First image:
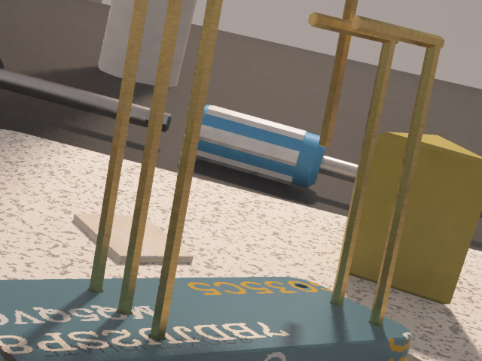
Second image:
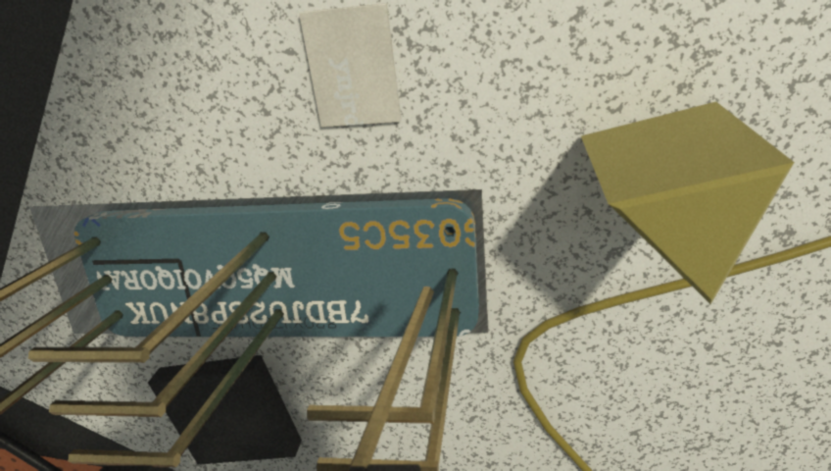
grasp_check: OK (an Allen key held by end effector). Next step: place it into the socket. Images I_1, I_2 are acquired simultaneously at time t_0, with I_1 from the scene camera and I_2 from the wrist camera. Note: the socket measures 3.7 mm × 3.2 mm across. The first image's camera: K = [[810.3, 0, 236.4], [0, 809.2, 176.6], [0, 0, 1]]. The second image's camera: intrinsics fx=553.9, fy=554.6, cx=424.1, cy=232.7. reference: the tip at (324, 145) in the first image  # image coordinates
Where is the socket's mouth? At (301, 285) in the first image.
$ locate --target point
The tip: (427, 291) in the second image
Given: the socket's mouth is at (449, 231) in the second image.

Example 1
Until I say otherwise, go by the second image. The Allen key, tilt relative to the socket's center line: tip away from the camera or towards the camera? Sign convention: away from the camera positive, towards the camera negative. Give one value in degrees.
-8

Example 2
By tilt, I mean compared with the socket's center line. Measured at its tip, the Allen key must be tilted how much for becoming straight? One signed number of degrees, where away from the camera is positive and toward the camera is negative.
+8°

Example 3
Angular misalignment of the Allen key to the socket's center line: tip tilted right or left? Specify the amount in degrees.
Right, 4 deg

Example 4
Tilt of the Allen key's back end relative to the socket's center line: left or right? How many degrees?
Left, 4 deg

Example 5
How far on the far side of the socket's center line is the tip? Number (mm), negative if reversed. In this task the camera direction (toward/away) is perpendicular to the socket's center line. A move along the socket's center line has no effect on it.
1

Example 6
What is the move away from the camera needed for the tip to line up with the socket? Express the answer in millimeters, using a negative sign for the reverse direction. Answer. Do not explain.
-1
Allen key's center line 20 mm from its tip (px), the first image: (338, 68)
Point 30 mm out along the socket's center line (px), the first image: (323, 175)
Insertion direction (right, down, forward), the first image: [-0.18, 0.98, 0.13]
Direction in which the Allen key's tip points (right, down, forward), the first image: [-0.15, 0.95, 0.28]
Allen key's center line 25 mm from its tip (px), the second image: (401, 358)
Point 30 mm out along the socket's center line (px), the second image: (439, 274)
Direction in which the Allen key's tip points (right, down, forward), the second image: [0.22, -0.46, 0.86]
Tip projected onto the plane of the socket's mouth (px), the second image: (442, 234)
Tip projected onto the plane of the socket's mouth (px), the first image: (297, 286)

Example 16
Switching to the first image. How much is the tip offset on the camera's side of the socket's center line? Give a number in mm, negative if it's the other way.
2

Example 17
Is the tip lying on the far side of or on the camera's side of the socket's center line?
Camera's side
